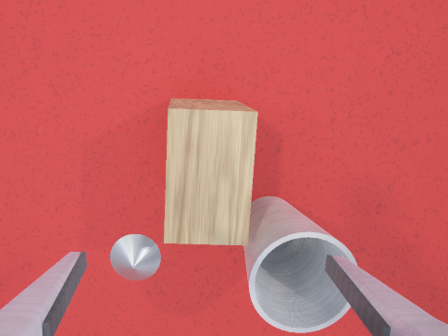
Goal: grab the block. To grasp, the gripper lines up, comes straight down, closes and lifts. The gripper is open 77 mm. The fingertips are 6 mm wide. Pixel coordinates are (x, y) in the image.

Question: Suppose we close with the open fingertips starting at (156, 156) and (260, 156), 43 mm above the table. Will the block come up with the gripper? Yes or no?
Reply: Yes
